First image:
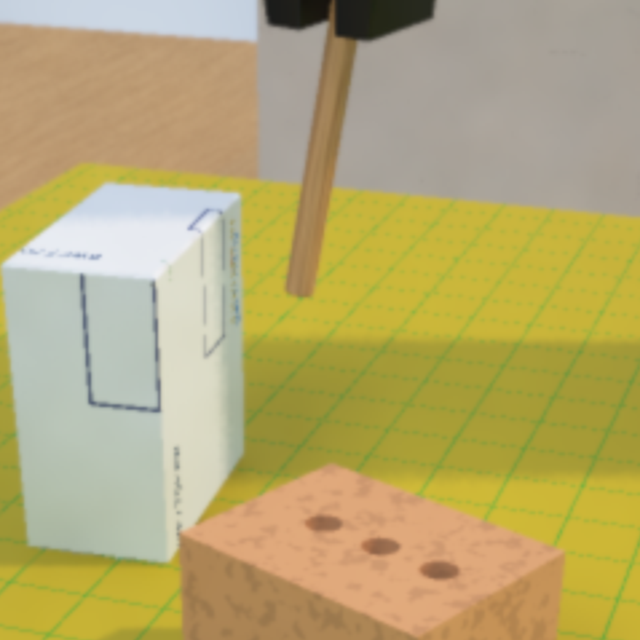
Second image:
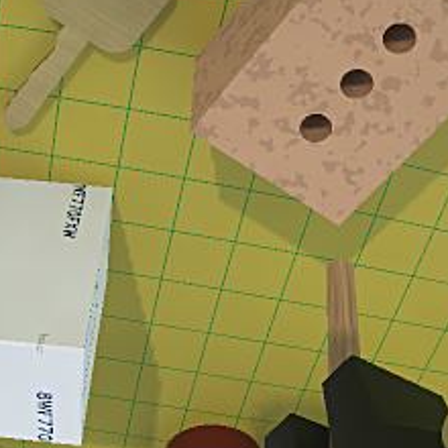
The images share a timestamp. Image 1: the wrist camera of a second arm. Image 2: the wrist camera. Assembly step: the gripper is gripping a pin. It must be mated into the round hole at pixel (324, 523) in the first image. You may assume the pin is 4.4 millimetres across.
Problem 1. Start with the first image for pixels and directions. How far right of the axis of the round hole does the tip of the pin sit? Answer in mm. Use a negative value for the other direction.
-4.2

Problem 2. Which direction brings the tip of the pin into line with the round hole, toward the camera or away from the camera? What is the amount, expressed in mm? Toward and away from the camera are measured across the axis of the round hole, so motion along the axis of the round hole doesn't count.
Away, 0.7 mm

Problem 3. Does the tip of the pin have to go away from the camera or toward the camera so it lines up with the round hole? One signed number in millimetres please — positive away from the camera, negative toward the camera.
0.7

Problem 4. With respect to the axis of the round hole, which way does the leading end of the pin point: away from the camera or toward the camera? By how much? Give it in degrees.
Toward, 4°

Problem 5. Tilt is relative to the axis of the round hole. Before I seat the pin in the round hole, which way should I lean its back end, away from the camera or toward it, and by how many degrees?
Toward the camera, by 4 degrees.

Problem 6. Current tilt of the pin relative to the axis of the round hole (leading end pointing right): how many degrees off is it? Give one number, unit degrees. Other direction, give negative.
-9

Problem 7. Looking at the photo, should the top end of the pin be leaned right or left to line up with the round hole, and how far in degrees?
Left, 9°

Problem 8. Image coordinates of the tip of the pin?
(298, 293)

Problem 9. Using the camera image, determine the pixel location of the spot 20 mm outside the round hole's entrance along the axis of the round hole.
(325, 404)

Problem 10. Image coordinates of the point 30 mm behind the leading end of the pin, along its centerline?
(335, 76)

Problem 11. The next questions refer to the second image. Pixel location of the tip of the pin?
(340, 270)

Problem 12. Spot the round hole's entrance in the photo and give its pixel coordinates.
(315, 128)

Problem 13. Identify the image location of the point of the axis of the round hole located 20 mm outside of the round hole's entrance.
(325, 186)

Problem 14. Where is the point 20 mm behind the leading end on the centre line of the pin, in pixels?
(343, 342)

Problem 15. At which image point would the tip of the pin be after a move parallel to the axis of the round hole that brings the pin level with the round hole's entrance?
(320, 147)

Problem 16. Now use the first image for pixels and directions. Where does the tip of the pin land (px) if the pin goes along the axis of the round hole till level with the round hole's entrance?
(297, 525)

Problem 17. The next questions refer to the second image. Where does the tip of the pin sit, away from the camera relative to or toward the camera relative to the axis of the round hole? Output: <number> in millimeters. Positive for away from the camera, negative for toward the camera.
4.3
